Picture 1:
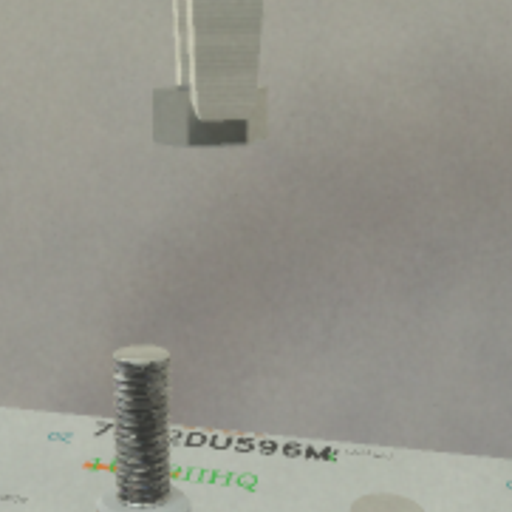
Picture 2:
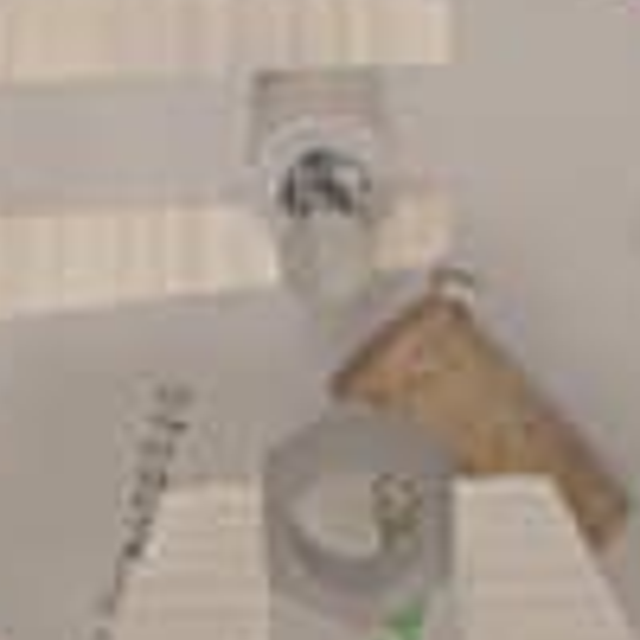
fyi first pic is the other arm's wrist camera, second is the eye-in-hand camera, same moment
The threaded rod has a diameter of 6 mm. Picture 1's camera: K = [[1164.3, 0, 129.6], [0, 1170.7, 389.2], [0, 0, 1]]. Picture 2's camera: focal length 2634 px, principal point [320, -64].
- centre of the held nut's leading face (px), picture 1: [210, 142]
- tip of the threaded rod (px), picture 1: [141, 352]
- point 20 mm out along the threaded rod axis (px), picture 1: [138, 151]
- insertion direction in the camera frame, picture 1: [0.02, 0.95, 0.31]
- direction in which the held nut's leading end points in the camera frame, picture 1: [0.02, 0.95, 0.31]
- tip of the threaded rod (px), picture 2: [327, 257]
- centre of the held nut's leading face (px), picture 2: [356, 495]
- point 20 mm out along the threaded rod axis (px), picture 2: [332, 364]
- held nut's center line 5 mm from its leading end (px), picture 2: [359, 531]
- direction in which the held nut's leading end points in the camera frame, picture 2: [-0.01, -0.16, 0.99]
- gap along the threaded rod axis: 20.6 mm
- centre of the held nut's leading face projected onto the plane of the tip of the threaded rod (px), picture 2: [348, 369]
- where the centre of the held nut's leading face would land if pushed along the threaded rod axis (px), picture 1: [209, 347]
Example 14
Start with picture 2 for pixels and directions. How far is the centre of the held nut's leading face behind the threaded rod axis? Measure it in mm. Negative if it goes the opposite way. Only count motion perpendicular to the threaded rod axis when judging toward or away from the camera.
7.1
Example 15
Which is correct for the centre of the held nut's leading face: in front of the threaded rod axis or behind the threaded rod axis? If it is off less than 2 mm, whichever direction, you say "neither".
behind
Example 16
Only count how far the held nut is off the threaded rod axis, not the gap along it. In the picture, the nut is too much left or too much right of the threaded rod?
Too much right
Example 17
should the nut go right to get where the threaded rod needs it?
no
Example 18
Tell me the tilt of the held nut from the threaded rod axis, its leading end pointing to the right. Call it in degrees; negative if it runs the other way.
0
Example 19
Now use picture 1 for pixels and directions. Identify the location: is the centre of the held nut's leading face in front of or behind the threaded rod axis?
behind
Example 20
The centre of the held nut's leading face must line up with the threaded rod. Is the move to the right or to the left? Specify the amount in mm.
6.9 mm left
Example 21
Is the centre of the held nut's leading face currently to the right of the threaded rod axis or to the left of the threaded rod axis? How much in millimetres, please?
6.9 mm right
